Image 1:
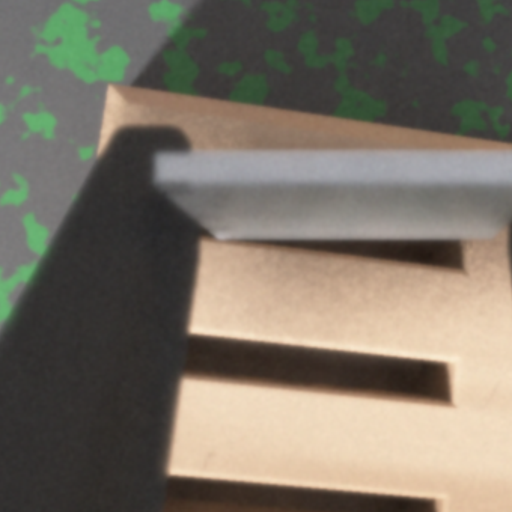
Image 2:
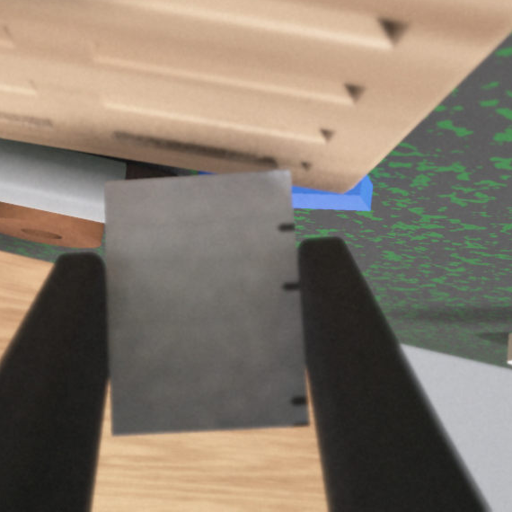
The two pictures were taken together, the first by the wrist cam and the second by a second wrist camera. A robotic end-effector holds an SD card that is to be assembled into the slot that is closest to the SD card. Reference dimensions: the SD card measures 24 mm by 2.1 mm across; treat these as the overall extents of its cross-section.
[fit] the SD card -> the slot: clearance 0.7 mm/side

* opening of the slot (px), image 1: (333, 233)
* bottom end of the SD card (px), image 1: (355, 226)
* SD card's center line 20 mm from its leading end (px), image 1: (353, 195)
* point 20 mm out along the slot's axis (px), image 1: (382, 212)
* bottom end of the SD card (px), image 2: (196, 177)
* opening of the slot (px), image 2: (210, 152)
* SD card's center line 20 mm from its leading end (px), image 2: (205, 331)
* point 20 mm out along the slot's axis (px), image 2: (186, 303)
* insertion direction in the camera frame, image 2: [0.15, -0.97, 0.19]
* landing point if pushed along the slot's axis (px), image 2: (201, 151)
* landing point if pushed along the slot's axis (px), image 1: (347, 229)
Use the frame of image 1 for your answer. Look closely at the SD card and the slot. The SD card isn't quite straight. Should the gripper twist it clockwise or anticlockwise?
clockwise
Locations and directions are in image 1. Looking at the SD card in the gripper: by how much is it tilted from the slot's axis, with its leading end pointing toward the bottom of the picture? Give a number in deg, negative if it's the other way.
+2
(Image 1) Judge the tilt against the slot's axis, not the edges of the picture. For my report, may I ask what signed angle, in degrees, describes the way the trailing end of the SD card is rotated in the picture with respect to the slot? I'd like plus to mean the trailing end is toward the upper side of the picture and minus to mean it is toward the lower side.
+2°
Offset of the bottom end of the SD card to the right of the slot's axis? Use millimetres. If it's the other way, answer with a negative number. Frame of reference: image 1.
+1.3
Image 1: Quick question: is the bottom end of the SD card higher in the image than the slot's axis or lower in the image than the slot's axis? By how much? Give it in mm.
0.3 mm higher
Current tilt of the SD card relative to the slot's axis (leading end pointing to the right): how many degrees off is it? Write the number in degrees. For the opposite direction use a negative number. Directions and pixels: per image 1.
+12
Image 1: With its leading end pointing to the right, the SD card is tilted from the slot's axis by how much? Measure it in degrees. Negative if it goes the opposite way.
+12
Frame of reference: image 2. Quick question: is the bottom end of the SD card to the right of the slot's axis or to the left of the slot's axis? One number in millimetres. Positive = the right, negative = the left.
-1.3
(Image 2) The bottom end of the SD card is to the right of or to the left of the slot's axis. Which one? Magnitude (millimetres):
1.3 mm left
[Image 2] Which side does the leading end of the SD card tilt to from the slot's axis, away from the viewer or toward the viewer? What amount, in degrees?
0°
